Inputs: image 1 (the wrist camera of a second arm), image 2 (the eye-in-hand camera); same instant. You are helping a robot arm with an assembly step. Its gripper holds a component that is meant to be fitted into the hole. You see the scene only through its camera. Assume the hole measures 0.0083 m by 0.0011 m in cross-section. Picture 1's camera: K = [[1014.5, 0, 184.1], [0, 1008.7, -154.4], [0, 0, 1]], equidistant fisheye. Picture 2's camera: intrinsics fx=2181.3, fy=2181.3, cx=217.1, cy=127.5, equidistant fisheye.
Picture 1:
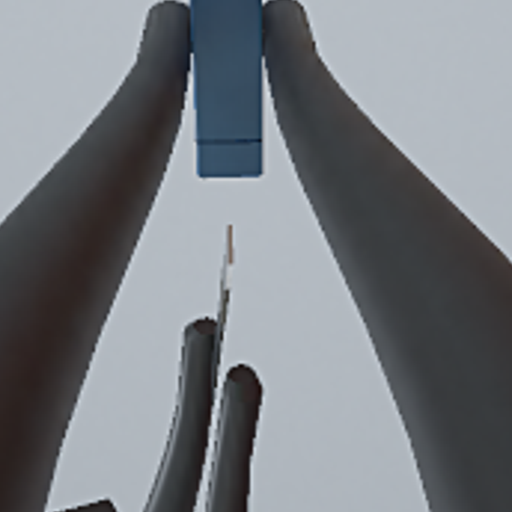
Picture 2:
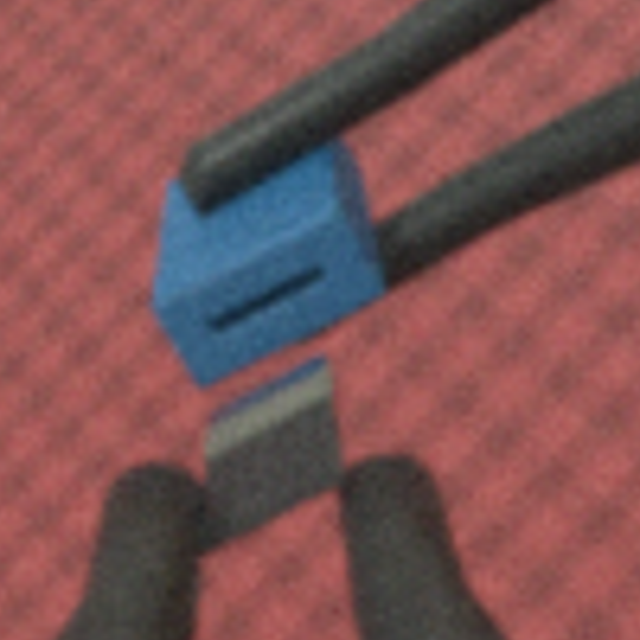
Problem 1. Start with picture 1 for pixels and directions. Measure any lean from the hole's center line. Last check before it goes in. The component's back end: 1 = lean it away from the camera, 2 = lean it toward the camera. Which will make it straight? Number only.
1

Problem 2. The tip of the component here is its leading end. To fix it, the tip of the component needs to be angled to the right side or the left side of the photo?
It needs to be angled to the left side.
